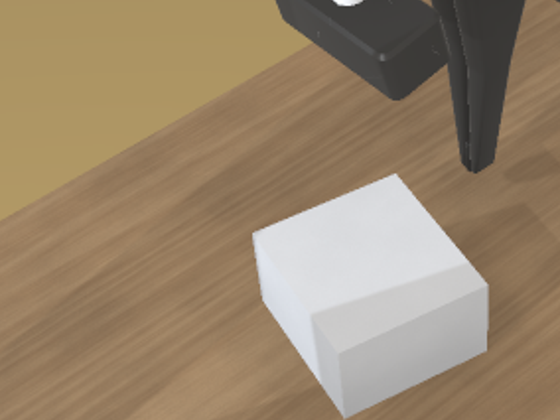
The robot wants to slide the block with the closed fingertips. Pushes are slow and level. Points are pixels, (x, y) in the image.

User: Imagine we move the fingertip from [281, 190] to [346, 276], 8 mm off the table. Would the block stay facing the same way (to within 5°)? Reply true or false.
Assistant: true
